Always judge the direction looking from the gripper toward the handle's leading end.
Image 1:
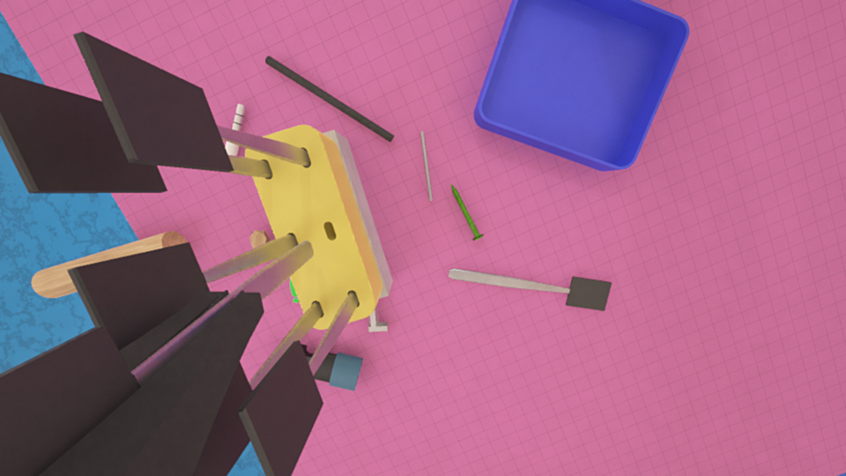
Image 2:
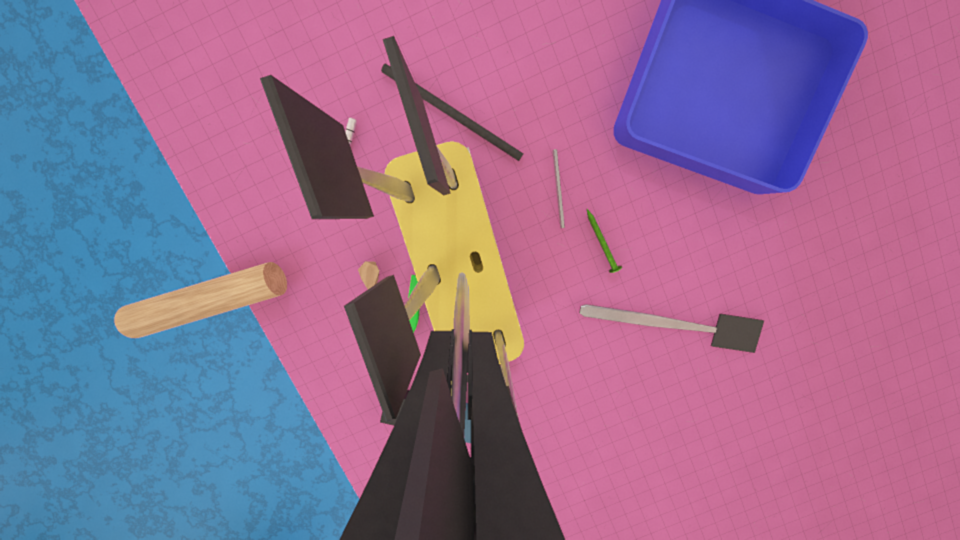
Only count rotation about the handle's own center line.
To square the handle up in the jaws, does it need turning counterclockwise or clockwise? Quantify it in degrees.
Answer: 17° clockwise
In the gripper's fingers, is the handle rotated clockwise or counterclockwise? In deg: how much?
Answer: 17° counterclockwise
